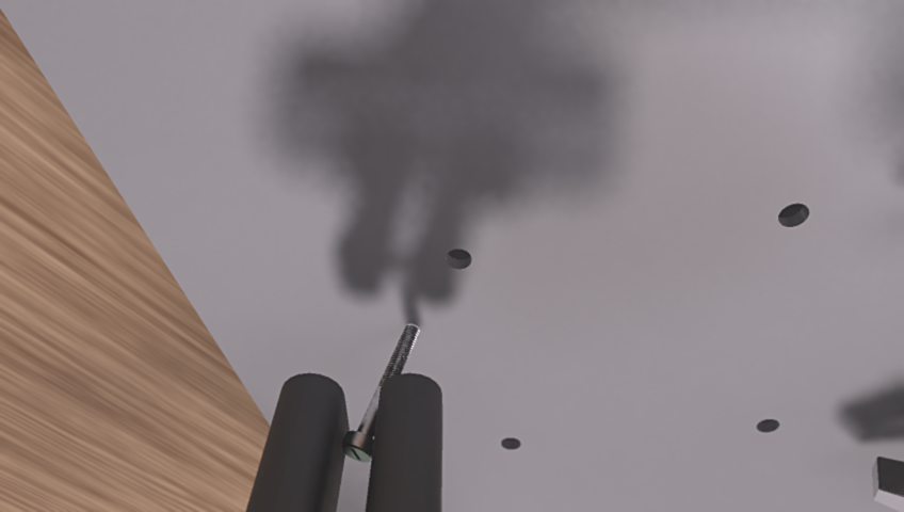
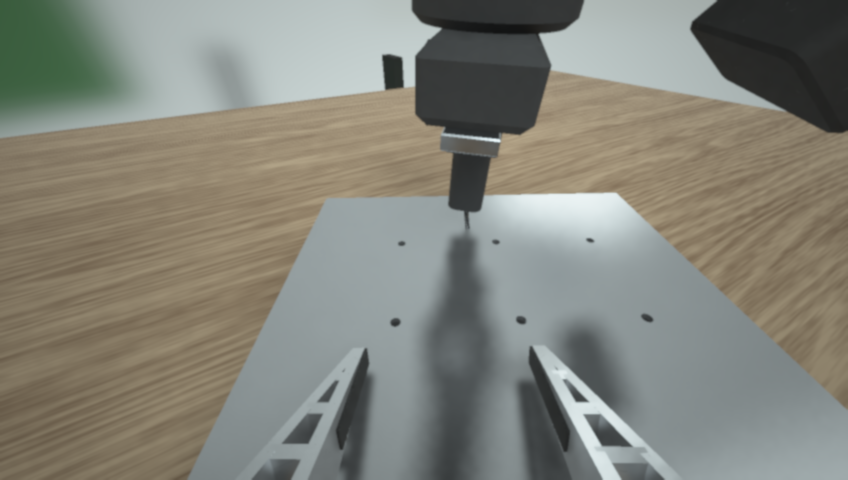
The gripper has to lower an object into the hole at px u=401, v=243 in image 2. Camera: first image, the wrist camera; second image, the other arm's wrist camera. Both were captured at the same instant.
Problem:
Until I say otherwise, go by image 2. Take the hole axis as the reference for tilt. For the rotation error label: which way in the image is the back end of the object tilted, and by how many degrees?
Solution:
Left, 7.1°
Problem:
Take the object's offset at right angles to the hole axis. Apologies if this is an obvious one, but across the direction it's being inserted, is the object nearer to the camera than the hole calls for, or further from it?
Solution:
further
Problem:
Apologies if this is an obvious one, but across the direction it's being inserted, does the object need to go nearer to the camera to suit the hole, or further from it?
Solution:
nearer
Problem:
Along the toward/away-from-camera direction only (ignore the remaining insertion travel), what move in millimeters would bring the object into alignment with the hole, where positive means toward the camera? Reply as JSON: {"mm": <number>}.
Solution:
{"mm": 13.6}
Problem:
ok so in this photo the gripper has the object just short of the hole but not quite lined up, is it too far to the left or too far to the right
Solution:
too far to the right
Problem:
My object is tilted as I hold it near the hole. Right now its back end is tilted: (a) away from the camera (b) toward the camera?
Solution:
a
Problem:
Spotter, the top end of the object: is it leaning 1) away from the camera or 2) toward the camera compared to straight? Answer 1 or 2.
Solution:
1
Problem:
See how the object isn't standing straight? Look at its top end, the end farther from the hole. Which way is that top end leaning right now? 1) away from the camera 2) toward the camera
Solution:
1
